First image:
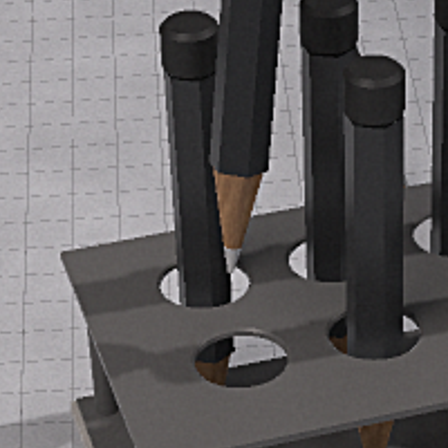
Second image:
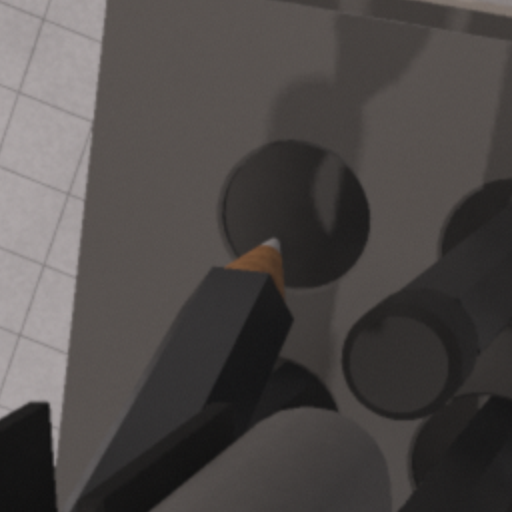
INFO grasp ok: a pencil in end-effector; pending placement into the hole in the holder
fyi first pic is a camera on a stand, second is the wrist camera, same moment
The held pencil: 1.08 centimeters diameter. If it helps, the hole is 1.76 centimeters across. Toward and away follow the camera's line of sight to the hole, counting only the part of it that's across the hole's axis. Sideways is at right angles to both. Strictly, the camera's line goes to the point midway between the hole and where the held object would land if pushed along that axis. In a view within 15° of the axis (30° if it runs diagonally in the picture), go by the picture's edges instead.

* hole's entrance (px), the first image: (241, 357)
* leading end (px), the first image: (230, 271)
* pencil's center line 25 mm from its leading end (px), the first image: (240, 143)
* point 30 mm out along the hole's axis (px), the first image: (234, 223)
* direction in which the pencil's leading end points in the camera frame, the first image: [-0.08, 0.88, 0.47]
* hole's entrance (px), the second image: (295, 217)
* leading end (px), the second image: (274, 243)
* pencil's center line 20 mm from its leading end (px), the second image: (239, 311)
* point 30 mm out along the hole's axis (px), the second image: (208, 261)
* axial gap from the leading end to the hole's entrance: 1.77 cm
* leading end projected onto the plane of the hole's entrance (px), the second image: (320, 218)
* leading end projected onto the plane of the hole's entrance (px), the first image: (234, 348)

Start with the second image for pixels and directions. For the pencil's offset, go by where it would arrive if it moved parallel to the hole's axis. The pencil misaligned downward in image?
Yes

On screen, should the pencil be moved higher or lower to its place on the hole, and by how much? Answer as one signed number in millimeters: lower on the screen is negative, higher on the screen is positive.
+1.4 mm

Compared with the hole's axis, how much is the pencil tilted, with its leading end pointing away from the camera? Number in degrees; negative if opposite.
+1.3

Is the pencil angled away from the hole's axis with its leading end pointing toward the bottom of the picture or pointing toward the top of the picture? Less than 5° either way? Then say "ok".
up

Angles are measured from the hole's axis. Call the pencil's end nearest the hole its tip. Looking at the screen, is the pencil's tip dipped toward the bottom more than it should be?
No

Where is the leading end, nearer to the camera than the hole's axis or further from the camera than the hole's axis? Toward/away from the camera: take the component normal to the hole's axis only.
nearer

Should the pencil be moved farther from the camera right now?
Yes
